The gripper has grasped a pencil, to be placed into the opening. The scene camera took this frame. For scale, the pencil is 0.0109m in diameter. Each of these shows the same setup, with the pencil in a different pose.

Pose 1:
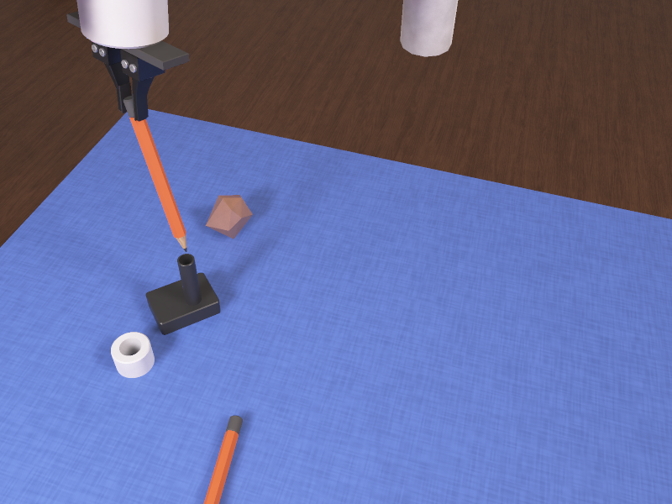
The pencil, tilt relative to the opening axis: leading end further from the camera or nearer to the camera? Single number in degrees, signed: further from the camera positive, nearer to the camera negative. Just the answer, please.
-15
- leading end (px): [186, 251]
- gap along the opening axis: 8 mm

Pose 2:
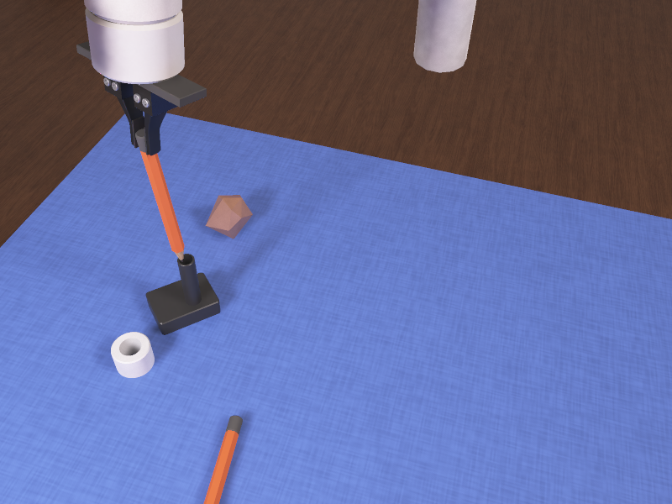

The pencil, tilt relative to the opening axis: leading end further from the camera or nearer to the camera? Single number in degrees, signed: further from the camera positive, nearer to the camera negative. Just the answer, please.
1
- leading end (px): [182, 261]
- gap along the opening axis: 0 mm

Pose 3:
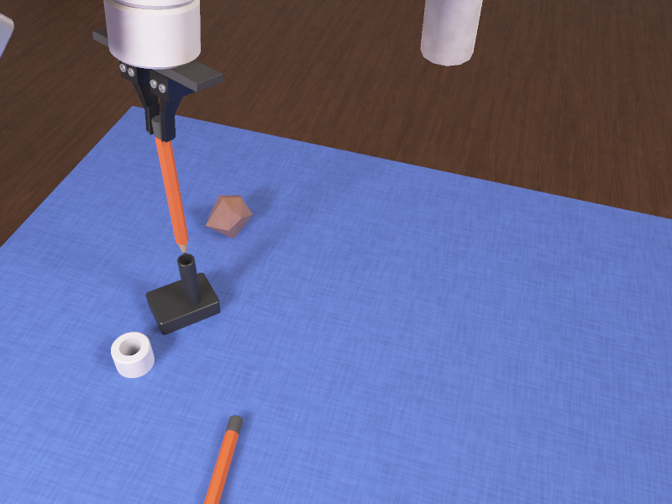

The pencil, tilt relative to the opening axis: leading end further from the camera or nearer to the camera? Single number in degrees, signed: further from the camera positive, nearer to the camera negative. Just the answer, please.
0
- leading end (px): [184, 254]
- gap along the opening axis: 6 mm

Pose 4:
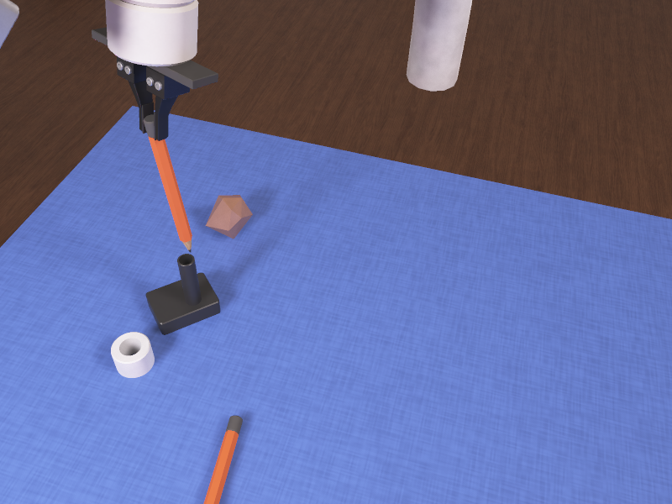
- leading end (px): [190, 252]
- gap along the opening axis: 1 mm

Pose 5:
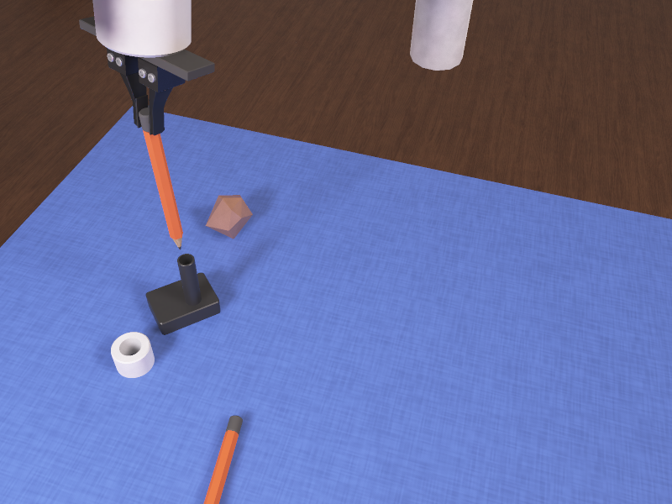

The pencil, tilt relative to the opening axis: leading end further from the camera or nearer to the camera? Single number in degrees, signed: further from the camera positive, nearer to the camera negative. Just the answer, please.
1
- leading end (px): [180, 249]
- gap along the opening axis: 17 mm

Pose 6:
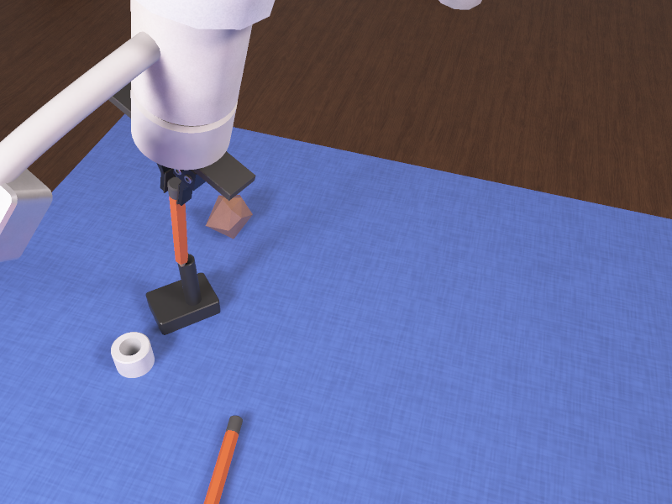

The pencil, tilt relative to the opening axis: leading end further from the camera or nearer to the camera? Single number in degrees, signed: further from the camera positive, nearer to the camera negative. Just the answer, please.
20
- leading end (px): [182, 267]
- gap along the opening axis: 0 mm

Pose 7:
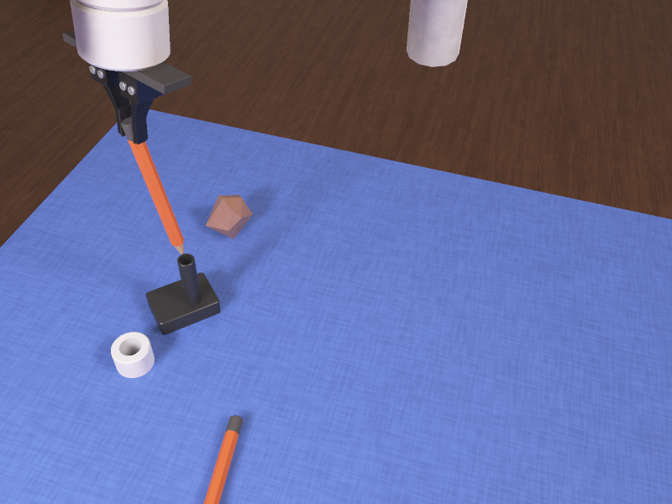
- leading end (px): [183, 256]
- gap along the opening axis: 5 mm

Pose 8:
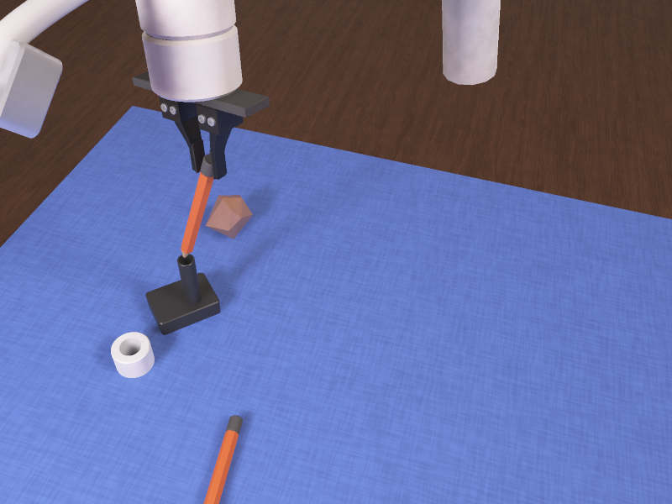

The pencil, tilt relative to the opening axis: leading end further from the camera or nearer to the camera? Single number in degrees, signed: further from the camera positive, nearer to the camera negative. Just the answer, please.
16
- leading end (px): [184, 258]
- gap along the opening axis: 3 mm
